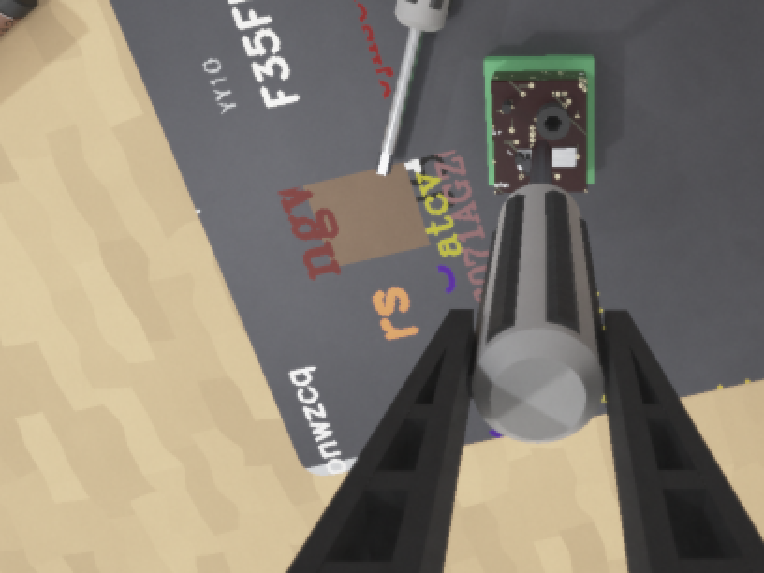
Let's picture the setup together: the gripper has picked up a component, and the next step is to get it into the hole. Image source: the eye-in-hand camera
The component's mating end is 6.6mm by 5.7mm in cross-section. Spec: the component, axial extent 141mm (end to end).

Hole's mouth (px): (553, 123)
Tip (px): (541, 148)
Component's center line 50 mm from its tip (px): (540, 196)
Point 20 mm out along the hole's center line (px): (553, 136)
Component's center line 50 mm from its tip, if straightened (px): (540, 196)
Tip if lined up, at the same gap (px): (554, 142)
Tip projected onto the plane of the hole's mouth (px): (541, 128)
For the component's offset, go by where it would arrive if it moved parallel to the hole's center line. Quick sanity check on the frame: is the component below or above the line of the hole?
Below
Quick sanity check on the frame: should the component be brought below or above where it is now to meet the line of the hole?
Above
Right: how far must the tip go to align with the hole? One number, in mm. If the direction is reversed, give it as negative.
+4.4
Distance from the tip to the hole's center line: 4.8 mm
